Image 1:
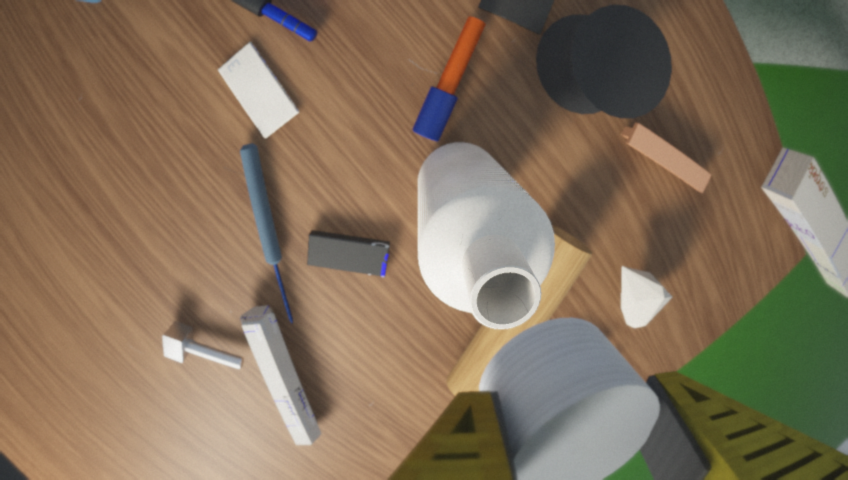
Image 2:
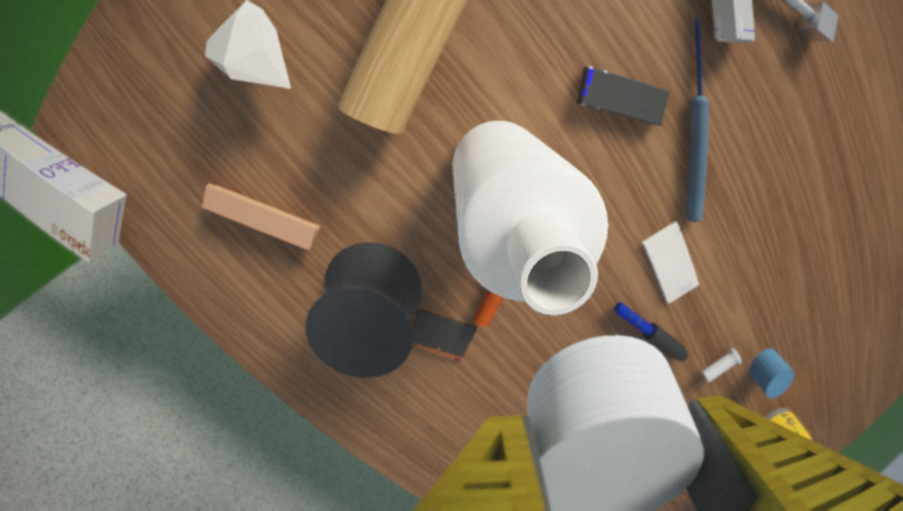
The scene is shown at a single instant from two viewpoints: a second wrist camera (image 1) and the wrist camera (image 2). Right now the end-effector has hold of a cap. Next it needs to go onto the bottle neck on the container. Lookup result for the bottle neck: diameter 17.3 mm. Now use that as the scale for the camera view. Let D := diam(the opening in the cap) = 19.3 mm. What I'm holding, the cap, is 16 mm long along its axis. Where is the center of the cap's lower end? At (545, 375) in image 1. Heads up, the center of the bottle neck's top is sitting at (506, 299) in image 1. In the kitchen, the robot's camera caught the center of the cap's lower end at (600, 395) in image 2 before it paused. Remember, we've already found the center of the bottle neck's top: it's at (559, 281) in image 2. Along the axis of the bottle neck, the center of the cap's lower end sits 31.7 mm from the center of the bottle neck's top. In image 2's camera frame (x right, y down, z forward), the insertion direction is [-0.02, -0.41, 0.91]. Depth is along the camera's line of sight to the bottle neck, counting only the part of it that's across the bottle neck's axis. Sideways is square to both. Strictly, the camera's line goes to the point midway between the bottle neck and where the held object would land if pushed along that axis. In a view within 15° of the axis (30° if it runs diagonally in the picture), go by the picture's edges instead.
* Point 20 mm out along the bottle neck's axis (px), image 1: (526, 350)
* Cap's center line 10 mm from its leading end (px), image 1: (570, 417)
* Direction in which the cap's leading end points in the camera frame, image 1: [-0.15, -0.37, 0.92]
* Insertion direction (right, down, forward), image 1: [-0.02, -0.37, 0.93]
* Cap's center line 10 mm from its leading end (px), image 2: (610, 442)
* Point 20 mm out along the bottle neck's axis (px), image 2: (585, 334)
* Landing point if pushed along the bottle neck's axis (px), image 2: (556, 296)
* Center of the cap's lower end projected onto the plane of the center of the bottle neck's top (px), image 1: (508, 285)
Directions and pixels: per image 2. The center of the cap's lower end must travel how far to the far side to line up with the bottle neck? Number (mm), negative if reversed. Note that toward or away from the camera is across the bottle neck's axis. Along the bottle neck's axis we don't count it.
-3.0
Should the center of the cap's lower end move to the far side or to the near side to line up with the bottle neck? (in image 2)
Near side
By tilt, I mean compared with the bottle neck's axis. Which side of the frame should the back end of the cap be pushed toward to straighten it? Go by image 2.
Right
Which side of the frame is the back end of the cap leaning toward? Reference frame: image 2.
Left
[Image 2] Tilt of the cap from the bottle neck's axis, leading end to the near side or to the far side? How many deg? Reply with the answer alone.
4.1° to the far side
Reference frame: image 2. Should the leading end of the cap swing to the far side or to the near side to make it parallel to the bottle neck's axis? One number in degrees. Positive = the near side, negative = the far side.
4.1
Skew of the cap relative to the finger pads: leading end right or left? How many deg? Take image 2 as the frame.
7.9° right
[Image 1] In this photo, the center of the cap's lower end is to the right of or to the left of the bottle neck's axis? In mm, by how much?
1.7 mm right
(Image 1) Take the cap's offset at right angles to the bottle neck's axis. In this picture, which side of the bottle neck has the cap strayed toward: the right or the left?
It has strayed toward the right.
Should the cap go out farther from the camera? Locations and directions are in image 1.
Yes
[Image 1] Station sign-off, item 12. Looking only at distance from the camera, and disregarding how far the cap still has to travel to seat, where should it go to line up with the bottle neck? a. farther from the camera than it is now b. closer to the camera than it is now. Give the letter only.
a
